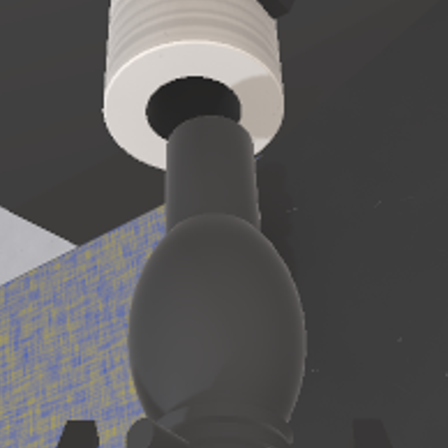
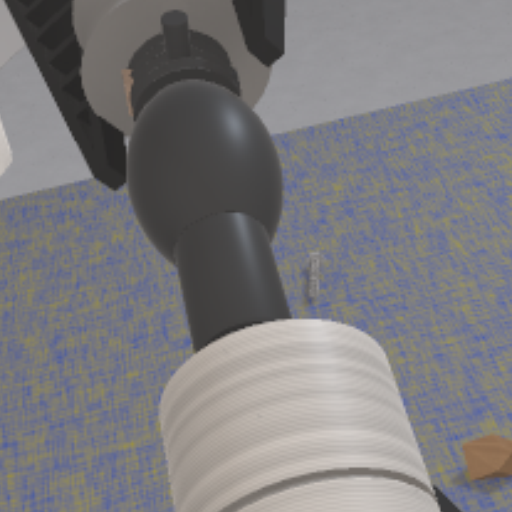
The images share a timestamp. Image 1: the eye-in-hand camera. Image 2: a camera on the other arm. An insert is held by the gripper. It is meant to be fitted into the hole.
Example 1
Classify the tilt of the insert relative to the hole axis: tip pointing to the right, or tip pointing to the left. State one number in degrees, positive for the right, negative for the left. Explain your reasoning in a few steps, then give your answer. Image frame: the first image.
Tip at (209, 145)
30 mm back along its center line: (215, 300)
If it were straight, that would be at (214, 301)
The difference has a component of 0.3 px to the right
At about 7.28 px/mm, that's 0.3 / 7.28 = 0.0 mm
Its tail end leans asin(0.0 / 30) = 0° that way
Answer: 0
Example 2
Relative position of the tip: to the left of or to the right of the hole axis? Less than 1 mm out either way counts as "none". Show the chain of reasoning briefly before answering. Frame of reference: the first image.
Tip at (209, 145), hole at (193, 112)
Gap along the axis ≈ 8.0 mm
Pushed straight in, it lands at (208, 111)
Its miss has a component of 14.8 px to the right
Scale that way ≈ 6.12 px/mm
Offset = 14.8 / 6.12 = 2.4 mm
Answer: Right
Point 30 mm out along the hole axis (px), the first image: (196, 256)
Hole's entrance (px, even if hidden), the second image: (275, 394)
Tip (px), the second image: (248, 354)
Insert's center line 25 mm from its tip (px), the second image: (216, 224)
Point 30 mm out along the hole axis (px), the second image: (233, 229)
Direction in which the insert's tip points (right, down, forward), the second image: [0.22, 0.73, -0.65]
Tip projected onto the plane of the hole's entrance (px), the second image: (259, 403)
